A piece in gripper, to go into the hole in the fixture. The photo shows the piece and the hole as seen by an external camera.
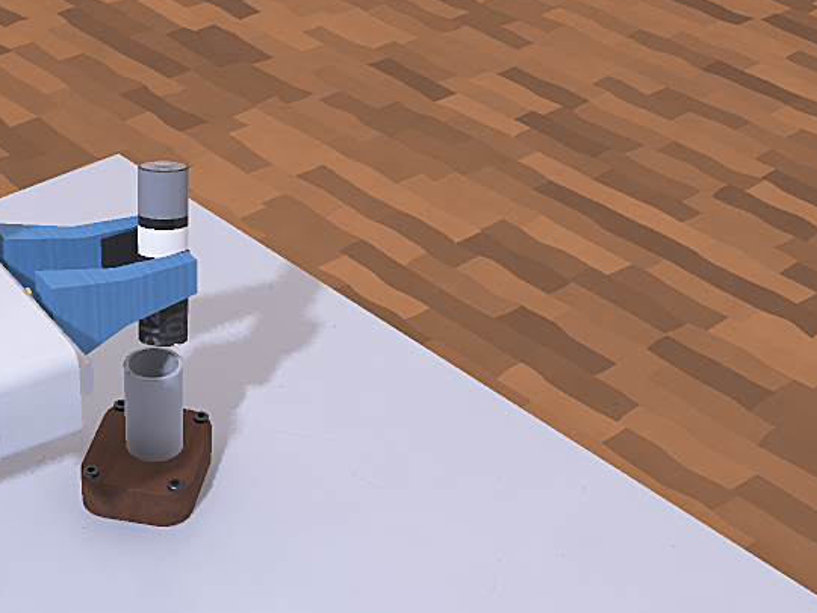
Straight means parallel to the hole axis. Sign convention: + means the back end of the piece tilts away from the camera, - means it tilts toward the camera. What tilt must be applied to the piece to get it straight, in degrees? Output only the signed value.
-18
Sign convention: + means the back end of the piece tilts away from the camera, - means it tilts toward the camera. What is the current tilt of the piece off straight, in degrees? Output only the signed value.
+18
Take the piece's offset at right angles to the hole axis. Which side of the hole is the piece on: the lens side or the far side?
the lens side
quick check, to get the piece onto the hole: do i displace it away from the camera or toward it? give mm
away from the camera, 7.1 mm
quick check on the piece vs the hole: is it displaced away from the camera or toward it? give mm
toward the camera, 7.1 mm
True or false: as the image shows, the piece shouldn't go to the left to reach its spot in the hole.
False
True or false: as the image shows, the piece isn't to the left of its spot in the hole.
True
